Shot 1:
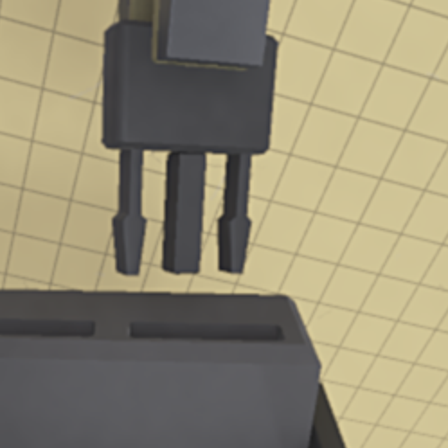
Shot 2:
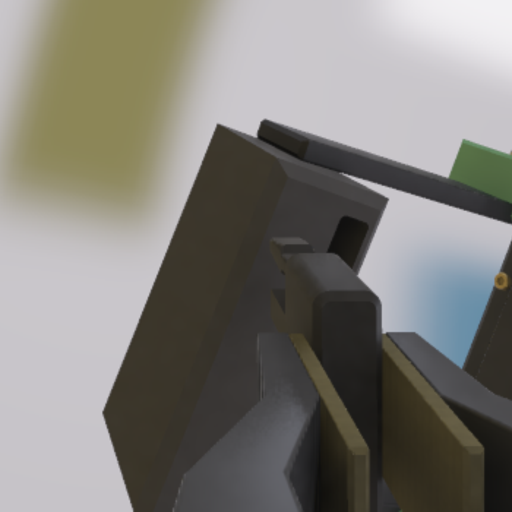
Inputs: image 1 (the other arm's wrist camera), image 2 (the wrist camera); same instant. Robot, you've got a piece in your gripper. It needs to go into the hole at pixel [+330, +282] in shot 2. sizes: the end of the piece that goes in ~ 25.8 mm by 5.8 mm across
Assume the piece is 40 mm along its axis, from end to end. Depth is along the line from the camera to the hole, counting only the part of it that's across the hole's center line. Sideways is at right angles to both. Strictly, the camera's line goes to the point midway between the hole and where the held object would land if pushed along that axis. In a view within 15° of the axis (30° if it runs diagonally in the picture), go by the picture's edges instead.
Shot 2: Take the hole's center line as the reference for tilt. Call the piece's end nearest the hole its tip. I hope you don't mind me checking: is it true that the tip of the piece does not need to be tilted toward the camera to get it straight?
No
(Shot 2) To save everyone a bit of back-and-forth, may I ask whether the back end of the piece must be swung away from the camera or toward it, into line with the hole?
Away
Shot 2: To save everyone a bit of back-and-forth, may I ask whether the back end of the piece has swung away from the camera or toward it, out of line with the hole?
Toward
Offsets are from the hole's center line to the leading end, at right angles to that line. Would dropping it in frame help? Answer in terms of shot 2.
No
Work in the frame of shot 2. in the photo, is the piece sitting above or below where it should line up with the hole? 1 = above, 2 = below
2
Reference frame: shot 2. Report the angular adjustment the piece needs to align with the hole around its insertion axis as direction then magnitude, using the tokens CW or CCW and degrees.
CW 22
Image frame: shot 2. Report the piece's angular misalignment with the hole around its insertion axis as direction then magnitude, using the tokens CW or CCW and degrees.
CCW 22
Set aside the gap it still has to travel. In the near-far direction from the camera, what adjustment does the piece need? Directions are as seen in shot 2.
Move it farther from the camera.
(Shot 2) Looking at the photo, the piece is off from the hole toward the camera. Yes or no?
Yes
